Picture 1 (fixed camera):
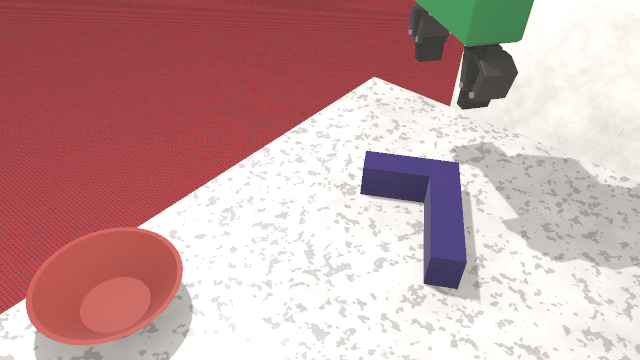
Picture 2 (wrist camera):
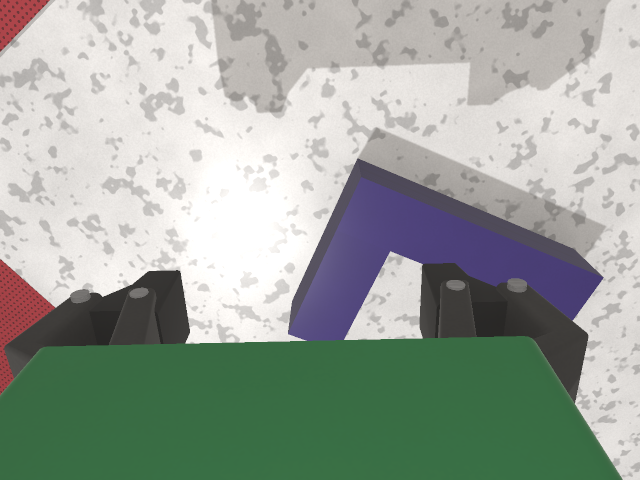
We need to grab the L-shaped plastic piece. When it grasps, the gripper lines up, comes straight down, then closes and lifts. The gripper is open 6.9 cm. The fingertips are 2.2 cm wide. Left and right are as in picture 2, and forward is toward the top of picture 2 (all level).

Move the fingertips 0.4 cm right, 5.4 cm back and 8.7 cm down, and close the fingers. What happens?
It's held firmly, and lifts cleanly.
